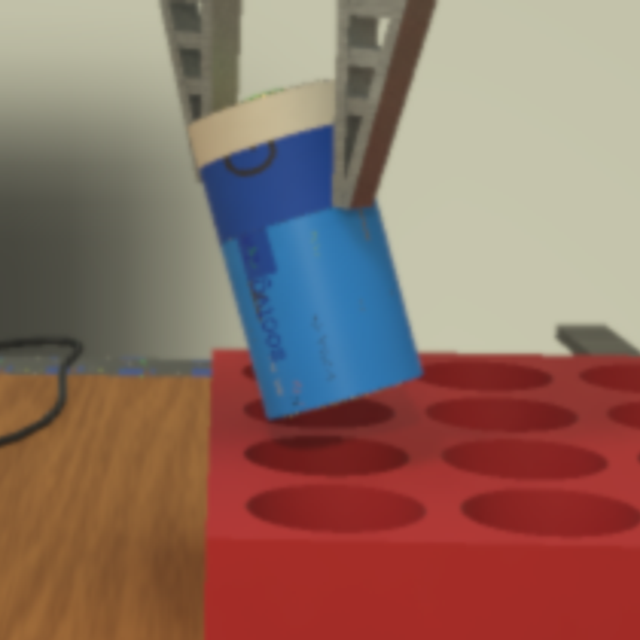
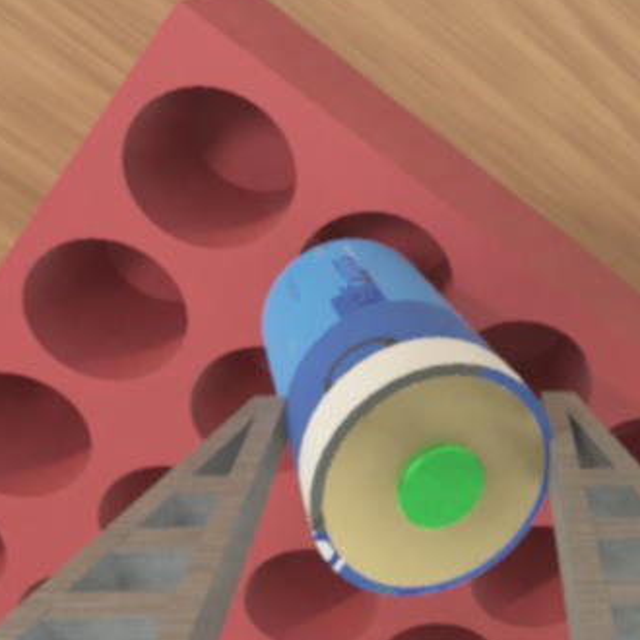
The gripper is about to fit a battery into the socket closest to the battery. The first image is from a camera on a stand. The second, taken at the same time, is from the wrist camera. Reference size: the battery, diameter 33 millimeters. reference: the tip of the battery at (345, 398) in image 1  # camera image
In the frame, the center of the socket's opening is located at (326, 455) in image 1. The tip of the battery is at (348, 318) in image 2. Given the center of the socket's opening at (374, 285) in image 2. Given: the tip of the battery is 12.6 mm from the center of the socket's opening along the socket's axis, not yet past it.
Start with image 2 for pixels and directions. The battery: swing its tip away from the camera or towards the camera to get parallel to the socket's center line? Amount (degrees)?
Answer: towards, 12°
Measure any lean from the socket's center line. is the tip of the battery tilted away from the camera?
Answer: yes
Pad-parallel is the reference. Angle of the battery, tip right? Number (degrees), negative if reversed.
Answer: -20
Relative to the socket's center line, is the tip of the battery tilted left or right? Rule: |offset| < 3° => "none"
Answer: left
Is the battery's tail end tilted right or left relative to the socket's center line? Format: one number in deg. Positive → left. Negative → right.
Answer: -17
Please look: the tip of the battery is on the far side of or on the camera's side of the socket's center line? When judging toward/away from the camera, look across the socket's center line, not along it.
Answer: far side
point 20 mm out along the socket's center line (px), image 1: (330, 359)
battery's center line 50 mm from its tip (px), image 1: (280, 157)
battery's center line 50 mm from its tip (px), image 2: (416, 441)
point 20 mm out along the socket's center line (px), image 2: (362, 331)
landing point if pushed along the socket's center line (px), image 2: (356, 290)
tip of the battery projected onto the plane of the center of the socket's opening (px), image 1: (343, 458)
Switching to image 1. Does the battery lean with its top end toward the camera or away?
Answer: away
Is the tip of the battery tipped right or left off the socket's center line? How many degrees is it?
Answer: right, 18°
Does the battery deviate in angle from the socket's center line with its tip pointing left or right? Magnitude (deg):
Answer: right, 18°
